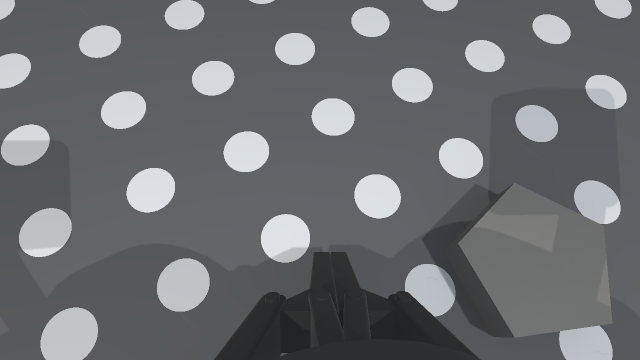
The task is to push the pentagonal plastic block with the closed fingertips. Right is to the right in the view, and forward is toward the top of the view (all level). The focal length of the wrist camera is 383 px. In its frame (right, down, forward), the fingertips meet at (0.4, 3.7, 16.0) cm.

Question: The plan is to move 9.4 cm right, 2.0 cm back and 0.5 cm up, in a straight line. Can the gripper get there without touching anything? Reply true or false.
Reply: false

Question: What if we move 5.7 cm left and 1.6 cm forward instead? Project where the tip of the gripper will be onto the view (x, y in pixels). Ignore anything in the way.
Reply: (196, 230)

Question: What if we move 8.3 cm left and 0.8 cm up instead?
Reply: (120, 263)
